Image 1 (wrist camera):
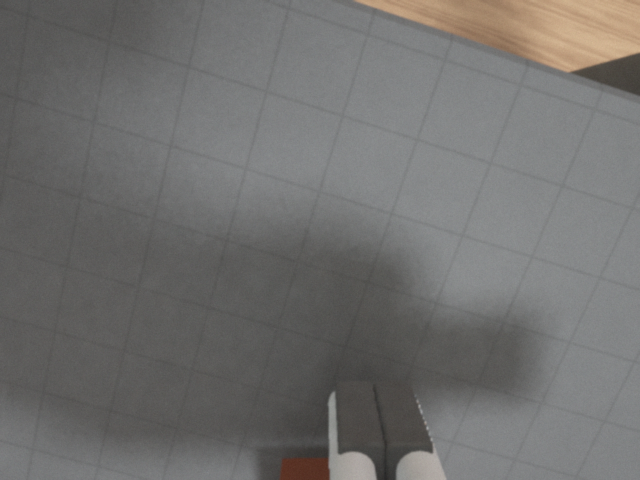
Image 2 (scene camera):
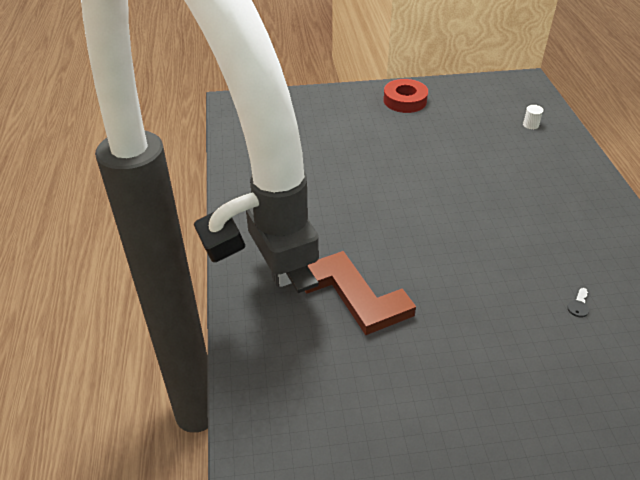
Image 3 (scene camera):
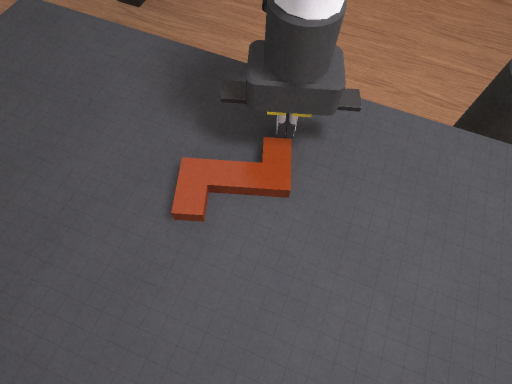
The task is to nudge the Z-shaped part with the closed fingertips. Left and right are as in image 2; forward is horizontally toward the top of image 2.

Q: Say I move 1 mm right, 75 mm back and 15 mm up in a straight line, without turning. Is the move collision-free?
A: Yes
